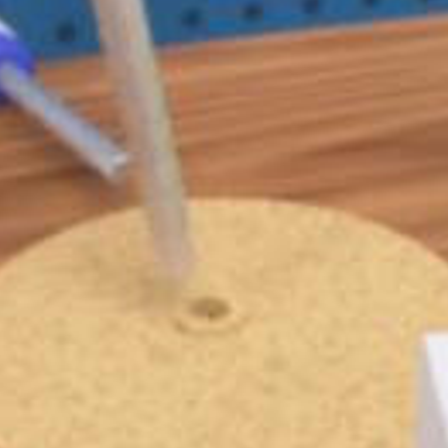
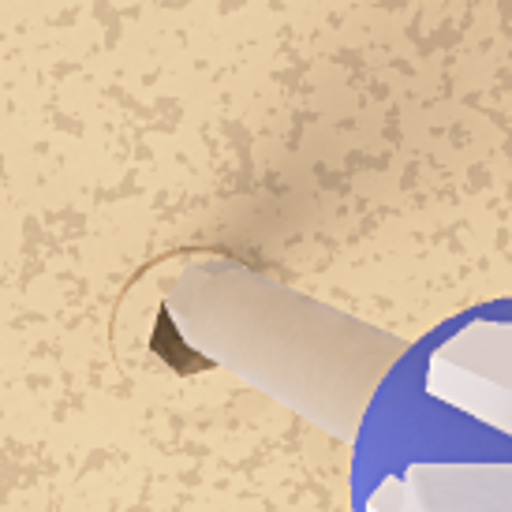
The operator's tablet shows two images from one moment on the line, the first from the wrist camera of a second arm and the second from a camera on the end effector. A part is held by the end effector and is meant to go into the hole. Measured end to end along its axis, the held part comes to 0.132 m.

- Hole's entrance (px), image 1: (209, 308)
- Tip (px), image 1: (179, 272)
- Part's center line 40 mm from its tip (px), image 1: (133, 72)
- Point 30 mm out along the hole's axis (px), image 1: (205, 168)
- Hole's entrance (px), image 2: (195, 332)
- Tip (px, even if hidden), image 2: (208, 302)
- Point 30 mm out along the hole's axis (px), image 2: (272, 445)
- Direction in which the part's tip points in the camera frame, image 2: [-0.07, -0.20, 0.98]
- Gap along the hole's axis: 8.7 mm
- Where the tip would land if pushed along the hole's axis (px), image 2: (188, 274)
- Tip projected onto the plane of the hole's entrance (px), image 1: (181, 310)
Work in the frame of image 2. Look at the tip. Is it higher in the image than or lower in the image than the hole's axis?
Higher
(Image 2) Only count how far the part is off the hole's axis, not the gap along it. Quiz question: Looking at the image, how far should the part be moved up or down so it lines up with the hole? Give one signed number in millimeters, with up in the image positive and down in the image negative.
-5.4 mm
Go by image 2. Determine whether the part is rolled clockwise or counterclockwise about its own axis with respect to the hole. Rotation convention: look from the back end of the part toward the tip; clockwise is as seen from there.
Clockwise
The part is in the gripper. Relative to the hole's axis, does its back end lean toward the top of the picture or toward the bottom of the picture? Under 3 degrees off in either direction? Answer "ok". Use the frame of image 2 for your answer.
Up
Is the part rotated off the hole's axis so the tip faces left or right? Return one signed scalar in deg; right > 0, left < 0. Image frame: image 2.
-1
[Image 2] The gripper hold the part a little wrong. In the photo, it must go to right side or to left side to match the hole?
Right side
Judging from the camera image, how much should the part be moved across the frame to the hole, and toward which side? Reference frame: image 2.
0.9 mm toward the right
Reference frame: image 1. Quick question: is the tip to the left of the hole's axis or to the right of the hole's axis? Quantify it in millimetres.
Left, 5.5 mm
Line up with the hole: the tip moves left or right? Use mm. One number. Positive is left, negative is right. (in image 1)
-5.5
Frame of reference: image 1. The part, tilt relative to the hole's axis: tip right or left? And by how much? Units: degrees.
Right, 9 degrees
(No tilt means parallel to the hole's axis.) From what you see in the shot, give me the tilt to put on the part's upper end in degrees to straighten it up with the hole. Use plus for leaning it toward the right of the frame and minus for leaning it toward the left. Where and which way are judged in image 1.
9°
